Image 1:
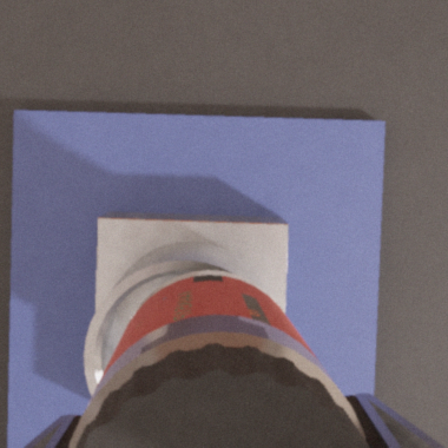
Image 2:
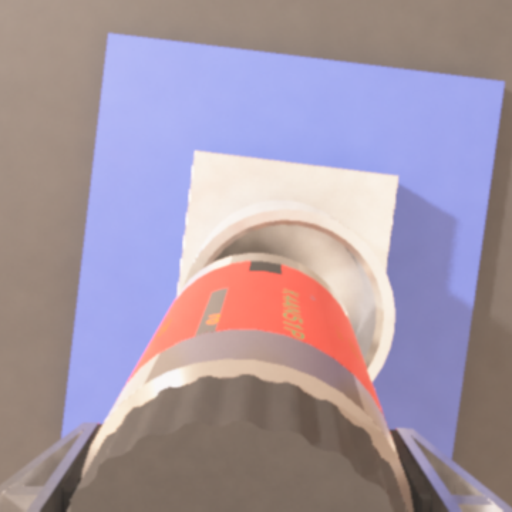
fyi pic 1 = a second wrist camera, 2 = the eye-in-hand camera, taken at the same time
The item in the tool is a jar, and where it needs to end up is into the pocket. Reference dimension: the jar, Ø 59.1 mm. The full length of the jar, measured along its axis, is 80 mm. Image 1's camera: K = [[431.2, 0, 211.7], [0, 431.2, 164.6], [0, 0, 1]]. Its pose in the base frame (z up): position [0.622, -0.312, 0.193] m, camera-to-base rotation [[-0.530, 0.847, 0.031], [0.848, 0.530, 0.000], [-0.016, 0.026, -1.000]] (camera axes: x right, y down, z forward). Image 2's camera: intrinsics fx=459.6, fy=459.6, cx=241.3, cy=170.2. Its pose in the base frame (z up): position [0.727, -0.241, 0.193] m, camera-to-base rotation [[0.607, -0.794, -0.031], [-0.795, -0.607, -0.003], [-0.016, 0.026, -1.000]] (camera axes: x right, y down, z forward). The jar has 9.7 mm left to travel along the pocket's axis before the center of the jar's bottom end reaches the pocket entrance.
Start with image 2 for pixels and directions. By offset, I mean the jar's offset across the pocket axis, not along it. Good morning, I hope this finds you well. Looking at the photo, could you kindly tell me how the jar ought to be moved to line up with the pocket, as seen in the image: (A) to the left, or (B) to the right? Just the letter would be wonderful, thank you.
B

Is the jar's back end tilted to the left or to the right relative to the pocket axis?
left

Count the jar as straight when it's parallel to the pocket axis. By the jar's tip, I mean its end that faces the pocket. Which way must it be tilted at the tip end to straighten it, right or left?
left

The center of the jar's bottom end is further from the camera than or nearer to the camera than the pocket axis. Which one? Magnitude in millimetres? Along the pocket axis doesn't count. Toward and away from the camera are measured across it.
3.5 mm further

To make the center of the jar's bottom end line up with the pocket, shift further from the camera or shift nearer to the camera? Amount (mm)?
3.5 mm nearer

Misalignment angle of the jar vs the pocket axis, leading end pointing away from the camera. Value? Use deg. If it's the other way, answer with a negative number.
-4

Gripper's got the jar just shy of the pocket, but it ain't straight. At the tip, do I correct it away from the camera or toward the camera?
Away
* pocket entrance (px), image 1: [183, 360]
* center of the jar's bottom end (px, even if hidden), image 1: [208, 357]
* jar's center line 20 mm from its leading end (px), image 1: [211, 383]
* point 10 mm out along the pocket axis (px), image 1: [181, 374]
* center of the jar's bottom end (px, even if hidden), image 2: [258, 342]
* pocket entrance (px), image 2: [286, 316]
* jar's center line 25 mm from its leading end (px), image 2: [253, 387]
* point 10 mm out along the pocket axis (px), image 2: [289, 327]
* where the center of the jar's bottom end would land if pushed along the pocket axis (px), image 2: [257, 330]
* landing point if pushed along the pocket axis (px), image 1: [209, 344]

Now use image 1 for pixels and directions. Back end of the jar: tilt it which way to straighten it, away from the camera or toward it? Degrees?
Away from the camera, 5°

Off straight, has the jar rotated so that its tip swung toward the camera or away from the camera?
Away from the camera

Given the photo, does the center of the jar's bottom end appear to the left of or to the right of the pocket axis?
right

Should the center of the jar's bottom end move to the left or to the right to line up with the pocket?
left
